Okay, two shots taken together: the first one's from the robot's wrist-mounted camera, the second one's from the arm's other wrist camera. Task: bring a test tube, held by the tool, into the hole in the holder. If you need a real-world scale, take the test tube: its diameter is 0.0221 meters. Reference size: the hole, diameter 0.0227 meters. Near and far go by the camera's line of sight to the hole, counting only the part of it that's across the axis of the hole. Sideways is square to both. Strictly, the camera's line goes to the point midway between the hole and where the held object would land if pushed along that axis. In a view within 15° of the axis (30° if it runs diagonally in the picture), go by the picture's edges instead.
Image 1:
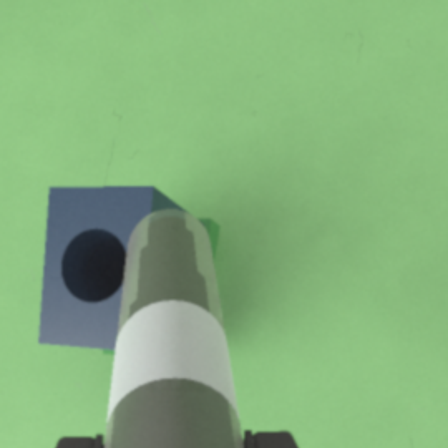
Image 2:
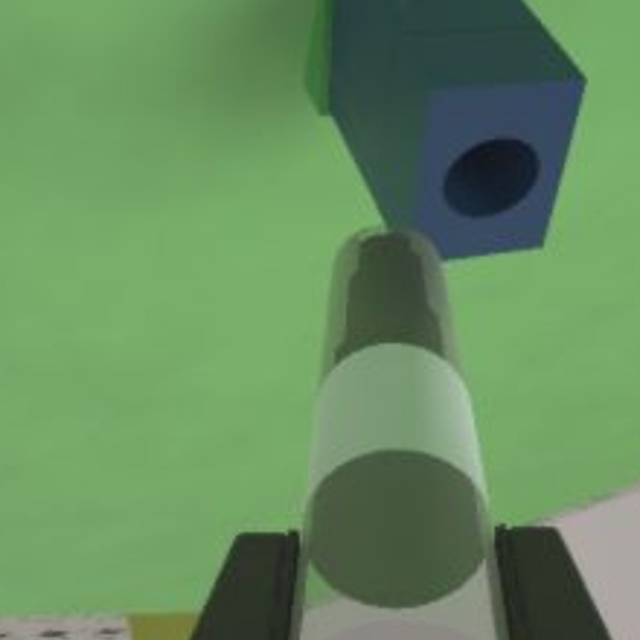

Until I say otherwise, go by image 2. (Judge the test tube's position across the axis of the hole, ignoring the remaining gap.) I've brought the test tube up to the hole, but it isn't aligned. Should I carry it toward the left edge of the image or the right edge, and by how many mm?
The right edge, 28.5 mm

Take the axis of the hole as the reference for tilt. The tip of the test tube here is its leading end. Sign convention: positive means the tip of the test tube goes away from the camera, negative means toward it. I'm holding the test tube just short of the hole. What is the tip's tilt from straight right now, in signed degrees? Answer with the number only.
32

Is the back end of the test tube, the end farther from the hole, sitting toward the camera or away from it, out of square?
Toward the camera

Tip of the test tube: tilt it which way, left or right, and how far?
4° to the left
